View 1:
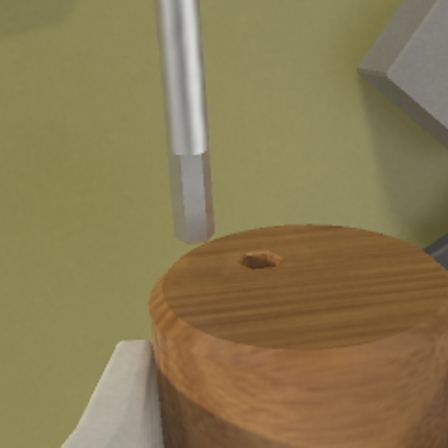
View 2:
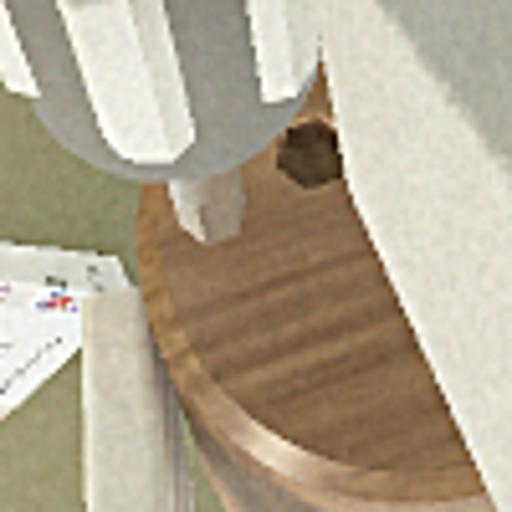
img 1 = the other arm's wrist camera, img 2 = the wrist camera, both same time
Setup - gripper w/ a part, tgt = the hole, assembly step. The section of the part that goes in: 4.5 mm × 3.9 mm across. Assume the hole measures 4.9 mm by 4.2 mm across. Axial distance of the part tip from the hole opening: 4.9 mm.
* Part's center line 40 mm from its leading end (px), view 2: (161, 6)
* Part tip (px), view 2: (212, 213)
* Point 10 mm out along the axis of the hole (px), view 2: (307, 105)
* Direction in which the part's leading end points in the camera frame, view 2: [0.07, 0.39, 0.92]
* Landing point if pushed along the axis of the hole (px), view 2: (217, 233)
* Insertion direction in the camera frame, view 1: [0.00, 0.82, 0.58]
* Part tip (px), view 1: (195, 237)
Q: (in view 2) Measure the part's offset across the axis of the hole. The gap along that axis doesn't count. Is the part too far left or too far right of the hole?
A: left
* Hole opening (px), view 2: (313, 151)
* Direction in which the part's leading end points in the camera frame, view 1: [0.00, 0.82, 0.58]
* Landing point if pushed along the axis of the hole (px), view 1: (198, 277)
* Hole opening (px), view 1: (260, 259)
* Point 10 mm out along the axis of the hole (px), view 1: (256, 176)
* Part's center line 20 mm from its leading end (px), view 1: (180, 49)
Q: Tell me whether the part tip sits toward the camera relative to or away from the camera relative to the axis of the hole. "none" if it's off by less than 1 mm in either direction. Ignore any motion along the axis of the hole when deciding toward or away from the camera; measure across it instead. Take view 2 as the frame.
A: Toward
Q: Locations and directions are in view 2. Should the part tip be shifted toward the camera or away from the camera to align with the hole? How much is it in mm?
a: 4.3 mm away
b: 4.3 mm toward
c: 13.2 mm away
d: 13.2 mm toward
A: a
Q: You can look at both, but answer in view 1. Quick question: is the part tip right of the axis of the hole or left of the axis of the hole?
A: Left
